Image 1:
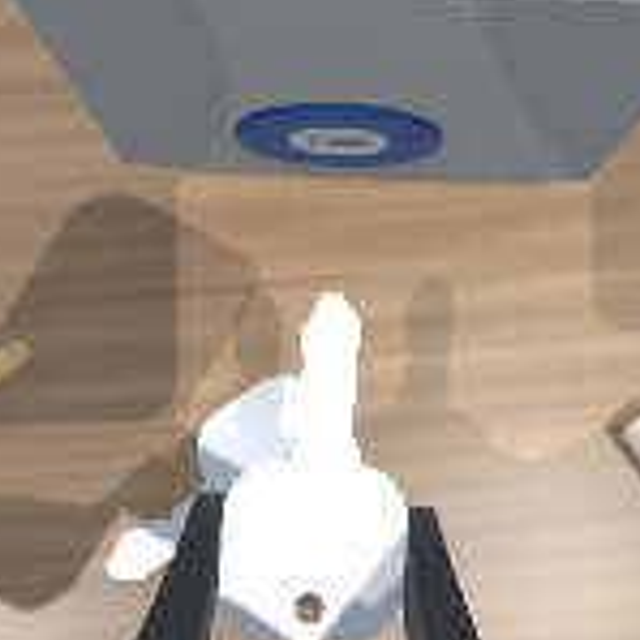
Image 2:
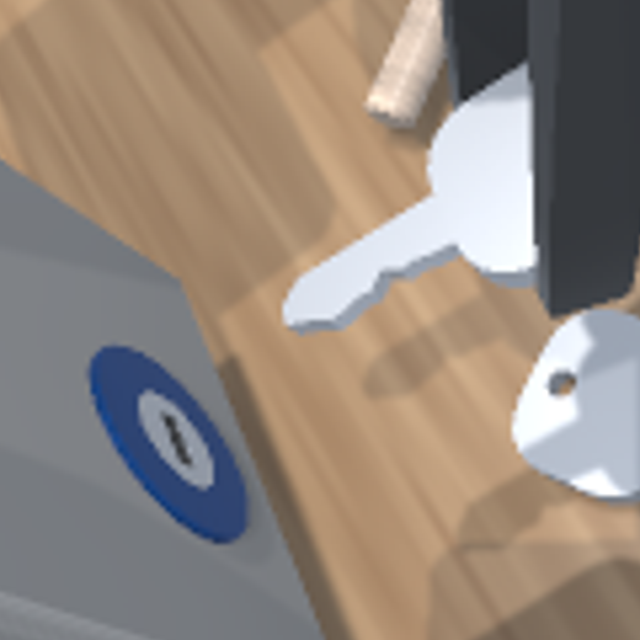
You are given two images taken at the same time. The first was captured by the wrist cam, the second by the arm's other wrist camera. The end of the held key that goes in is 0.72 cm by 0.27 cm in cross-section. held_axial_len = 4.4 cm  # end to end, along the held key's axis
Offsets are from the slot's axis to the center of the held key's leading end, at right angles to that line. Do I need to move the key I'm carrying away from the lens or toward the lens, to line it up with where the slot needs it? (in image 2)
I need to move it away from the lens.

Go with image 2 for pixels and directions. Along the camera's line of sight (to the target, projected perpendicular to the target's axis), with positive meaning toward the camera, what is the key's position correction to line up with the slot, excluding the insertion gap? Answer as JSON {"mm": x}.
{"mm": -5}

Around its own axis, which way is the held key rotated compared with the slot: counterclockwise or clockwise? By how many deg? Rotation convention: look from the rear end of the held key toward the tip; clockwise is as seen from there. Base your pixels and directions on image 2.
Hard to tell from this view: somewhere between 7° clockwise and 22° counterclockwise. A closer look or another angle would help.

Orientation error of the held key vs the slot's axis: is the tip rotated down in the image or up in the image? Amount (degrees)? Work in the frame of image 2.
up, 3°

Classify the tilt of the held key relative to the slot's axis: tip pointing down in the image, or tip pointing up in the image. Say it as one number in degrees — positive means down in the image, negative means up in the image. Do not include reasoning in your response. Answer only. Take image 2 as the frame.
-3

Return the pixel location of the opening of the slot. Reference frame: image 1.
(338, 142)

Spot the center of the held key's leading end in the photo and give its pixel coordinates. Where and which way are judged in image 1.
(332, 295)

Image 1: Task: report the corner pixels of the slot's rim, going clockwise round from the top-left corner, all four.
(309, 138), (368, 140), (367, 146), (310, 144)

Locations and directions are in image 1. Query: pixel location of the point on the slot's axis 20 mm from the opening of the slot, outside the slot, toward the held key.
(335, 294)

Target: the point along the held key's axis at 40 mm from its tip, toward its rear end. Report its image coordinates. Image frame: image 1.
(308, 610)

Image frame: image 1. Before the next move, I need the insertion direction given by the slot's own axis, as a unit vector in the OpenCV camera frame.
[0.02, -1.00, 0.00]

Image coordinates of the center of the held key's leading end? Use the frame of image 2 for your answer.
(290, 323)

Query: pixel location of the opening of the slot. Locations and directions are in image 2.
(177, 440)

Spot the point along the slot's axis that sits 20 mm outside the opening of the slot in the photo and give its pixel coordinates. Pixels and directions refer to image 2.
(311, 346)

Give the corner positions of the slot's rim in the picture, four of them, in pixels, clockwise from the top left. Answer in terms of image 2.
(160, 410), (175, 419), (194, 469), (179, 461)

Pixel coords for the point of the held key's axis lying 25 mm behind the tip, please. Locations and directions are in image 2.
(483, 203)

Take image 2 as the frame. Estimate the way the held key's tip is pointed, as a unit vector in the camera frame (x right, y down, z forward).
[-0.84, 0.47, 0.26]

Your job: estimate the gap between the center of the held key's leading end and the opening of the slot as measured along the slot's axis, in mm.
21 mm

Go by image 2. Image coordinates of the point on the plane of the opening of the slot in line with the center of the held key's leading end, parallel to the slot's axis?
(144, 426)

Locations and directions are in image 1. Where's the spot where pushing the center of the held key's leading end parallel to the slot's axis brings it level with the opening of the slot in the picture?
(335, 128)

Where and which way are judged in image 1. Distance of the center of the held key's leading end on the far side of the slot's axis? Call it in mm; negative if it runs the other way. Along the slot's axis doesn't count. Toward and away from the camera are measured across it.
-6

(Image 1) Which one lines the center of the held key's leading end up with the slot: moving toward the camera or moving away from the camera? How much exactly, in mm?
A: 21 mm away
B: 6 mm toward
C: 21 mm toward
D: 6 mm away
D

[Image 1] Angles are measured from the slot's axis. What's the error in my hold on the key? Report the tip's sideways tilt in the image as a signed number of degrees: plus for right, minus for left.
3°

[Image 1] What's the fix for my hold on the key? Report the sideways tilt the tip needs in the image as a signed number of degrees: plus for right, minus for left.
-3°
